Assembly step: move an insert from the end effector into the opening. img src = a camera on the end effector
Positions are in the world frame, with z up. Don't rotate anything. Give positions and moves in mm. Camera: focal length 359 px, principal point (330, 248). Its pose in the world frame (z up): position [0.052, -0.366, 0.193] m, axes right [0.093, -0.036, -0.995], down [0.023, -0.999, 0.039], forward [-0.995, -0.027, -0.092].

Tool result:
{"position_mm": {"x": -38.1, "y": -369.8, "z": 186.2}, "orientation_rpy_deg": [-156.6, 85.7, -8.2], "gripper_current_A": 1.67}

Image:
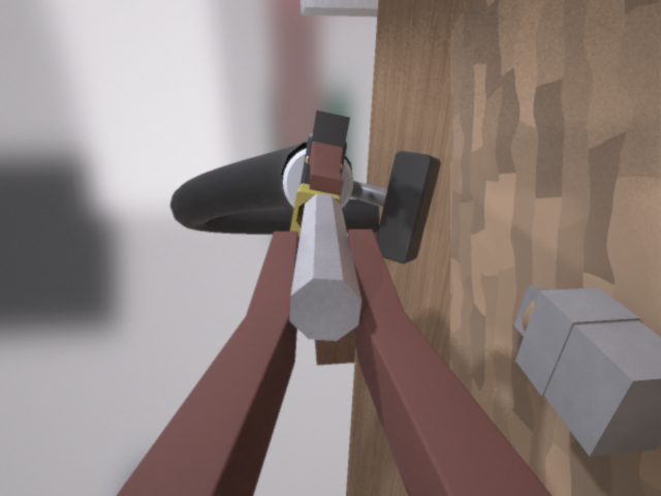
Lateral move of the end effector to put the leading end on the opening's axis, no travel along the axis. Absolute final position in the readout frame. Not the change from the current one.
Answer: {"x": -39.2, "y": -373.8, "z": 188.7}
